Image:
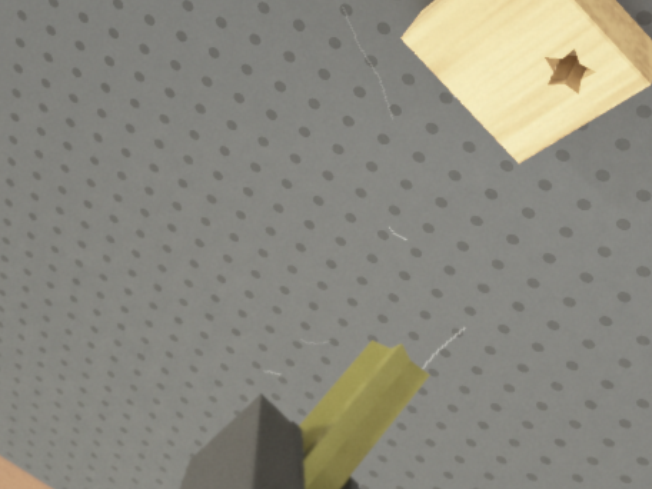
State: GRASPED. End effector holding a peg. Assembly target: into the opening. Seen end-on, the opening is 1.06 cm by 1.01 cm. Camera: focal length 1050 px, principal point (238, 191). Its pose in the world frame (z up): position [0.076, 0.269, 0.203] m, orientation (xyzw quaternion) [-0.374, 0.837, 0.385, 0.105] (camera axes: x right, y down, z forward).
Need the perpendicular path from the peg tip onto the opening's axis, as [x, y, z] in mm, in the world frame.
[-3.0, 0.8, 0.0]

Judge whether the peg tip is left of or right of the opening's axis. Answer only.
left

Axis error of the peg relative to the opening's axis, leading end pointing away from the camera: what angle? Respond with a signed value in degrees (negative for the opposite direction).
-11

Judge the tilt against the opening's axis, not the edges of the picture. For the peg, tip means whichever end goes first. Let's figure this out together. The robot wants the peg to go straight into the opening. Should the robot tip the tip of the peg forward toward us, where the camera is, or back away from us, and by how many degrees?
Back away from us, 11 degrees.

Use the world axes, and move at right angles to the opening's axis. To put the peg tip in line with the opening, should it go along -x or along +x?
-x

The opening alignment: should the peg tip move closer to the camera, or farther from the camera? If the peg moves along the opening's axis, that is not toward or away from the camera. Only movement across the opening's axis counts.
farther

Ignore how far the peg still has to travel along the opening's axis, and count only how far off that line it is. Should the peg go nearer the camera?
No

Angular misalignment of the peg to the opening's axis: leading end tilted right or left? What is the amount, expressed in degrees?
right, 10 deg

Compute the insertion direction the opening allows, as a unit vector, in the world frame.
[0.00, 0.00, -1.00]
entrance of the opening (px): (568, 71)
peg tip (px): (400, 363)
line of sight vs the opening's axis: 32 deg
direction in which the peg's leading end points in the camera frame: [0.63, -0.60, 0.49]
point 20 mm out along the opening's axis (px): (541, 123)
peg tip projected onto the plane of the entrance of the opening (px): (561, 58)
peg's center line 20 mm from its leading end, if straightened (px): (344, 468)
